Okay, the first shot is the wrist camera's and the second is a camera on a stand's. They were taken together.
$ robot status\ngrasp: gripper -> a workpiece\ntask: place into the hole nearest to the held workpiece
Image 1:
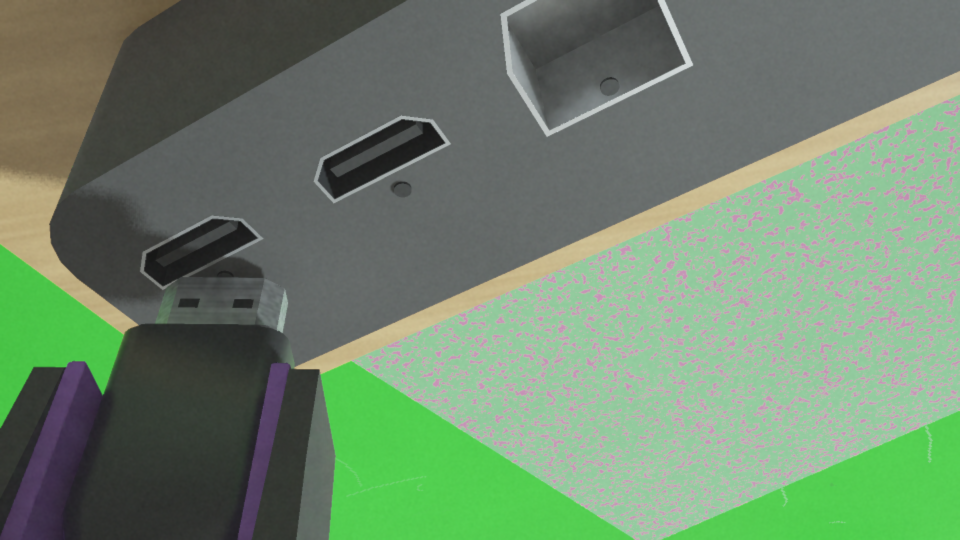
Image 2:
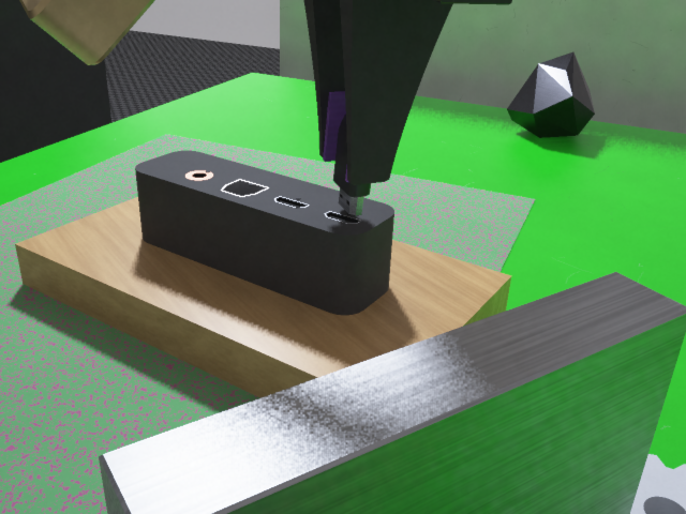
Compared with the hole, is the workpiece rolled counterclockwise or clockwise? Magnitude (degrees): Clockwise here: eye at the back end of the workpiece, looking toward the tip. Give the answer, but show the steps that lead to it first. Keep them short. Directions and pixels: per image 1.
Across its tip, its midline runs from (167, 288) to (285, 289)
Matched to the hole, that would run from (182, 307) to (273, 269)
So it's rolled about 30° clockwise
Answer: 30 degrees clockwise
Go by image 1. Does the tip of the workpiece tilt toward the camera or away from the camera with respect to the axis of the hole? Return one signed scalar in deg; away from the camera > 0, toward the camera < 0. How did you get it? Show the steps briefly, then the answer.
If it were straight, the workpiece would be seen about 47° from end-on
It's seen about 50° from end-on
Its back end leans 50 - 47 = 3° away from the camera, so its tip points toward the camera
Answer: -3
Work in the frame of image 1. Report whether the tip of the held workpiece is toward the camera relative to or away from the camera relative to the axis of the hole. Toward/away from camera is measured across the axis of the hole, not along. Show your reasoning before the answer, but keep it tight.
Image 1: tip at (226, 288), hole at (194, 249)
Image 2: tip at (348, 208), hole at (341, 218)
Let g be the gap along the axis, d the offset away from image 1's camera, and s the offset to the right in image 1
s ≈ 4.4 mm
In image 1 it looks 3.8 mm out along the axis: 0.7 g + 0.71 d - 0.02 s = 3.8
In image 2 it looks 2.6 mm across the axis (right is positive): 0.99 d - 0.15 s = 2.6
Solving: g = 2.2 mm, d = 3.3 mm
Answer: Away
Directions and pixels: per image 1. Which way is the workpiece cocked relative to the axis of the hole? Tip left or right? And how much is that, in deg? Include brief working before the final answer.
Tip at (226, 288)
30 mm back along its center line: (168, 520)
If it were straight, that would be at (187, 513)
The difference has a component of 17.3 px left
At about 10.88 px/mm, that's 17.3 / 10.88 = 1.6 mm
Its back end leans asin(1.6 / 30) = 3° that way, so its tip points right
Answer: 3 degrees right
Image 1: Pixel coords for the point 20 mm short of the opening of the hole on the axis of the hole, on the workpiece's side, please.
(164, 384)
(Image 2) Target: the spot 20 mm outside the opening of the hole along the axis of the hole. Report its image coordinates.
(343, 170)
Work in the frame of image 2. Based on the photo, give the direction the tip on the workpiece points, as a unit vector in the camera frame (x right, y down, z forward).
[-0.10, 0.86, 0.49]
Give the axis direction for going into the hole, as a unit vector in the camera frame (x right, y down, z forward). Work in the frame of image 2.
[-0.03, 0.89, 0.45]
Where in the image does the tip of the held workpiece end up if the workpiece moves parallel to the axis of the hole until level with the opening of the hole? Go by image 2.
(348, 213)
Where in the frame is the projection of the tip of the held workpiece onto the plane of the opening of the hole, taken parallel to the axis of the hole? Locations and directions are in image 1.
(229, 275)
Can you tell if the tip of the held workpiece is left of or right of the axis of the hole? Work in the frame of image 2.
Right
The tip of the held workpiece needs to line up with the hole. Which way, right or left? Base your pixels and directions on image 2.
Left
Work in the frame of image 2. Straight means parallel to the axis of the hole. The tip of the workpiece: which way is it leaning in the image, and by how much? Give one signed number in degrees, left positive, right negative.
4°
